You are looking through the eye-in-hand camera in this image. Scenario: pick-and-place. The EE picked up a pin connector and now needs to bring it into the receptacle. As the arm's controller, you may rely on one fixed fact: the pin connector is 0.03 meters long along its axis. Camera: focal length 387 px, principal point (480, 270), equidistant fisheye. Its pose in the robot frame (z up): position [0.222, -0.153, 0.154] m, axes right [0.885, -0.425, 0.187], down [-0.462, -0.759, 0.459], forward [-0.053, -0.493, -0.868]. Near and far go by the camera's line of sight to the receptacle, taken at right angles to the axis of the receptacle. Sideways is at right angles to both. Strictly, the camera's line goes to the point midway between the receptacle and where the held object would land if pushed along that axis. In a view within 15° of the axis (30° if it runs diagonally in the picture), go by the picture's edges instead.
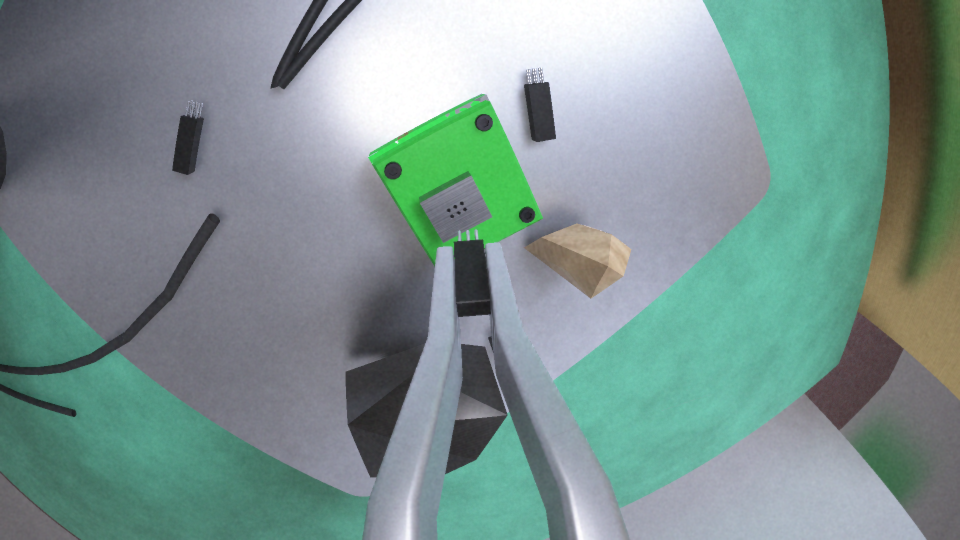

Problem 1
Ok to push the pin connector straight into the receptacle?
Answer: No. Tilt the pin connector's back end 12° right and 14° toward the camera, pivoting on its tip. Twist it 21° counterclockwise, as seen from its back end. Shift the pin connector 2.7 mm toward the camera. Then guide it straight in.
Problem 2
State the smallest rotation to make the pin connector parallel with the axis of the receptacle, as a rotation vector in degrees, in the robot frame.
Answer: [-13, 13, 0]
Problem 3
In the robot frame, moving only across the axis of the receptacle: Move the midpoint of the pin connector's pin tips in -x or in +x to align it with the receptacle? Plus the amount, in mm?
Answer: 0.0 mm
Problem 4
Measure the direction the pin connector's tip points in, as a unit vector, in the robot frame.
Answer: [0.22, 0.22, -0.95]
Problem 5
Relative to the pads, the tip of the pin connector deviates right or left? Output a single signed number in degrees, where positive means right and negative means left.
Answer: 0
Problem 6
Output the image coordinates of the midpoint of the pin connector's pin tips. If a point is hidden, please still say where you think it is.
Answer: (467, 234)
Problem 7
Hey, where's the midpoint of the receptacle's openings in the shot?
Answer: (456, 210)
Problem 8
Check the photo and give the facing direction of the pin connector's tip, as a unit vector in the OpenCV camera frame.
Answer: [-0.07, -0.71, 0.70]
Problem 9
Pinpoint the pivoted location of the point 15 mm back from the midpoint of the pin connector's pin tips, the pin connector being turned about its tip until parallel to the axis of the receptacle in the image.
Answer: (476, 255)
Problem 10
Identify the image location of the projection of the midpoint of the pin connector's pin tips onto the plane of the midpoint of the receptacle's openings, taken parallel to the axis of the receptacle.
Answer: (460, 216)
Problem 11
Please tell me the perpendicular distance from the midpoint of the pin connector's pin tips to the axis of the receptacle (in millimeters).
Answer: 2.7
